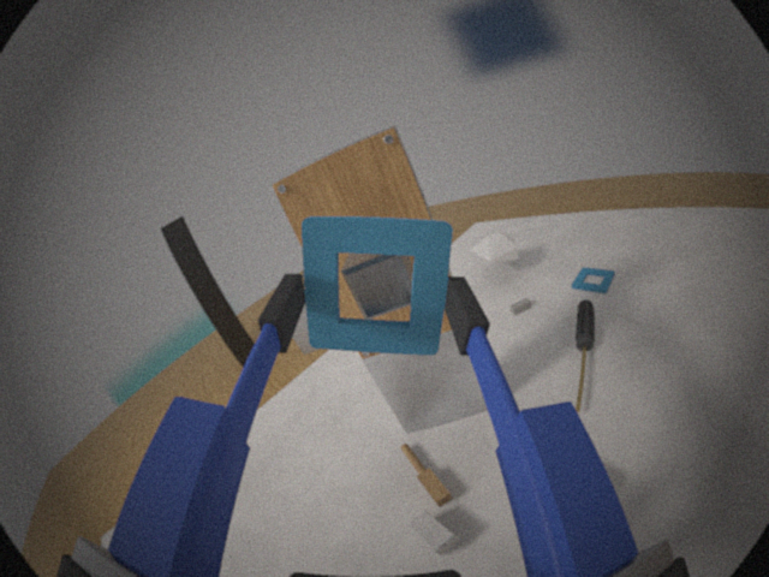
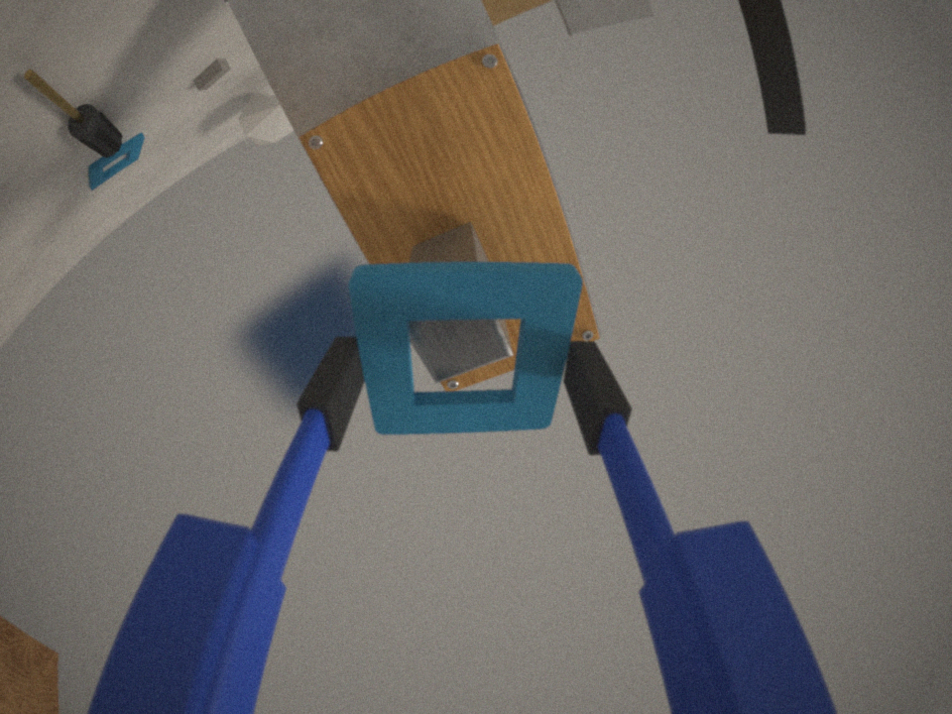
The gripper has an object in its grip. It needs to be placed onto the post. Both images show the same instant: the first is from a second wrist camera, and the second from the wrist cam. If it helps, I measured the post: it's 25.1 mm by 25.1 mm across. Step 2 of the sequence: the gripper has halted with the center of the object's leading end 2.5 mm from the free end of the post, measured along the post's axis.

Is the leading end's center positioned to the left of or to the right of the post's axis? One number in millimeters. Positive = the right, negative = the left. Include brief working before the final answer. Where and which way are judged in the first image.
Leading end at (375, 286), post at (380, 288)
Gap along the axis ≈ 2.5 mm
Pushed straight on, it lands at (375, 284)
Its miss has a component of 5.3 px to the left
Scale that way ≈ 2.46 px/mm
Offset = 5.3 / 2.46 = 2.2 mm
So: -2.2
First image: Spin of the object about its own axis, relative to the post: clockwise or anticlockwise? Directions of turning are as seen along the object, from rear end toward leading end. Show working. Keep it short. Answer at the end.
Across its leading end, its midline runs from (308, 283) to (443, 290)
Matched to the post, that would run from (315, 308) to (440, 262)
So it's rolled about 24° clockwise
So: Clockwise
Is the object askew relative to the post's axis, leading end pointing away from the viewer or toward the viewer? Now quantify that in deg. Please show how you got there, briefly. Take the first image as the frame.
If it were straight, the object would be seen about 24° from end-on
It's seen about 20° from end-on
Its rear end leans 24 - 20 = 4° toward the viewer, so its leading end points away from the viewer
So: Away, 4°
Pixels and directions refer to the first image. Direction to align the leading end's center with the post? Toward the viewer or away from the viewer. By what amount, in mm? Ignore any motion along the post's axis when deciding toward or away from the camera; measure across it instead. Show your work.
The first image: leading end at (375, 286), post at (380, 288)
The second image: leading end at (464, 352), post at (456, 341)
Let g be the gap along the axis, d the offset away from the first image's camera, and s the offset to the right in the first image
s ≈ -2.2 mm
In the first image it looks -0.7 mm out along the axis: 0.41 g + 0.91 d + 0.02 s = -0.7
In the second image it looks 3.0 mm out along the axis: 0.55 g - 0.83 d - 0.09 s = 3.0
Solving: g = 2.4 mm, d = -1.8 mm
So: Away, 1.8 mm
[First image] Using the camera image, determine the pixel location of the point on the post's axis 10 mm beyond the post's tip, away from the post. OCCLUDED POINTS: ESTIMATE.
(379, 299)
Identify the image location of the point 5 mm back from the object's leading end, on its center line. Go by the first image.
(374, 291)
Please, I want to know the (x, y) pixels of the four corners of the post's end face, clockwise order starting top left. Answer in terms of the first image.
(346, 275), (394, 256), (413, 301), (367, 317)
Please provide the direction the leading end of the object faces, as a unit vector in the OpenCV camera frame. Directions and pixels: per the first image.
[0.05, -0.35, 0.94]
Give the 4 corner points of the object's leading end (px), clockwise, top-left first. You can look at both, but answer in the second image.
(351, 264), (577, 263), (546, 415), (377, 421)
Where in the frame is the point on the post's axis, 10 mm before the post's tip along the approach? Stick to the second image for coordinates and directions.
(457, 363)
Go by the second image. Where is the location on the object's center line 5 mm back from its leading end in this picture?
(465, 364)
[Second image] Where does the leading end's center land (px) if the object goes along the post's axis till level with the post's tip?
(463, 347)
